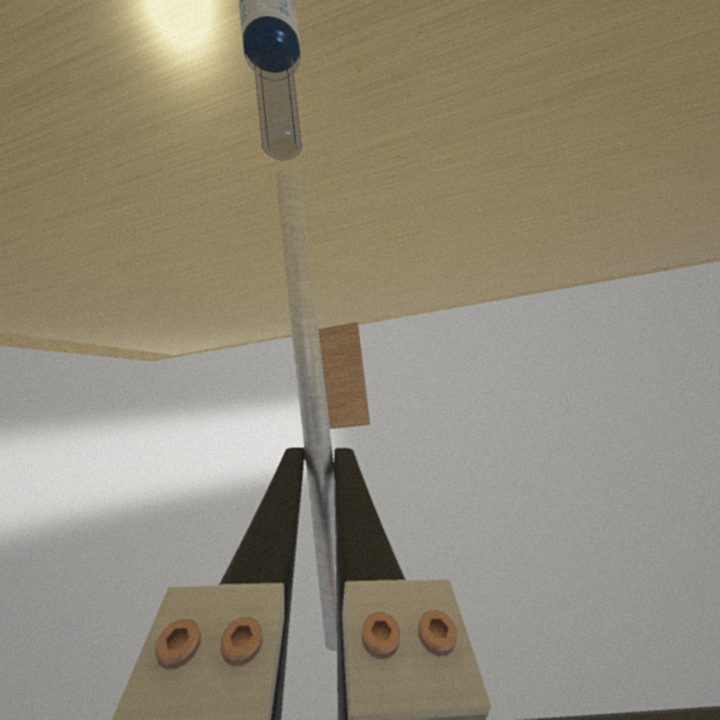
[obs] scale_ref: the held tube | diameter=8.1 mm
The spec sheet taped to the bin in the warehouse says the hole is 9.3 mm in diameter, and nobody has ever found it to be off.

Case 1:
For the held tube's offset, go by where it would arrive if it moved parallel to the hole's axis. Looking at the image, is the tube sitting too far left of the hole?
No

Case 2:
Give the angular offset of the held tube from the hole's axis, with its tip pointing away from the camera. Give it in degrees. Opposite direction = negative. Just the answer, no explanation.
0

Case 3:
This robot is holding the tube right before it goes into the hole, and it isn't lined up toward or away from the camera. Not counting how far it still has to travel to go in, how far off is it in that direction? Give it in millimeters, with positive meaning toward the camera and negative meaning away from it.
+2.1 mm

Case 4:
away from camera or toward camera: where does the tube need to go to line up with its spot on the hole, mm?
away from camera, 2.1 mm

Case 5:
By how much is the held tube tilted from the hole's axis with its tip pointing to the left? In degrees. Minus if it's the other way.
0

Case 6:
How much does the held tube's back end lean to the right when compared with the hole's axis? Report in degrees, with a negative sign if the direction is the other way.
0

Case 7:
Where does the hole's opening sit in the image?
(282, 147)

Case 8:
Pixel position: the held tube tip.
(287, 177)

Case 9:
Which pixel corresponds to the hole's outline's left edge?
(267, 147)

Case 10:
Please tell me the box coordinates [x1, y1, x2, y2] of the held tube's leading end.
[274, 168, 300, 185]

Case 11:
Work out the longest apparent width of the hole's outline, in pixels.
29

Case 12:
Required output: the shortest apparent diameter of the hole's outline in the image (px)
20

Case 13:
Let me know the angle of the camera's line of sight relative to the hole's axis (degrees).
52

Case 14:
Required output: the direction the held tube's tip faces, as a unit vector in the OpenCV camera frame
[-0.13, -0.99, 0.11]

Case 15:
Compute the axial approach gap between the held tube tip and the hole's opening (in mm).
12.1

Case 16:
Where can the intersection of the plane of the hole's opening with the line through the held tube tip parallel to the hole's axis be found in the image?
(283, 142)
